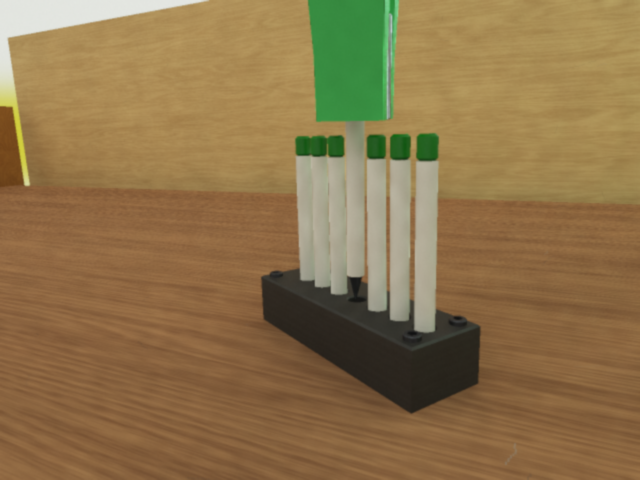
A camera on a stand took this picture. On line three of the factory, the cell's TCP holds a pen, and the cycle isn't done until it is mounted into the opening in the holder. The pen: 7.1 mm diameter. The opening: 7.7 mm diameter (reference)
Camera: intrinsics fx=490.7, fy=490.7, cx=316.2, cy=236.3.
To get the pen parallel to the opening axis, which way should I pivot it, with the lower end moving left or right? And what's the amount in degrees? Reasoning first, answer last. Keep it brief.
Lower end at (355, 298)
50 mm back along its center line: (355, 177)
If it were straight, that would be at (353, 177)
The difference has a component of 1.3 px right
At about 2.58 px/mm, that's 1.3 / 2.58 = 0.5 mm
Its top leans asin(0.5 / 50) = 1° that way, so its lower end points left
Answer: Right, 1°

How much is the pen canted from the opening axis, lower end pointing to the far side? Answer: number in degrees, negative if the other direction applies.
3

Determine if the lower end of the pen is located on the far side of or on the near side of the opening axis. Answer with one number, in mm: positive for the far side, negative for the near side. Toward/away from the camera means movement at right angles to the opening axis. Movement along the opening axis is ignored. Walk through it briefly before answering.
Lower end at (355, 298), opening at (357, 298)
Gap along the axis ≈ 0.2 mm
Pushed straight in, it lands at (355, 299)
Its miss has a component of 0.2 px to the near side
Scale that way ≈ 0.81 px/mm
Offset = 0.2 / 0.81 = 0.2 mm
Answer: -0.2
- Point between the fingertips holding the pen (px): (356, 120)
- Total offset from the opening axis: 0.6 mm
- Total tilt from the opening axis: 3°
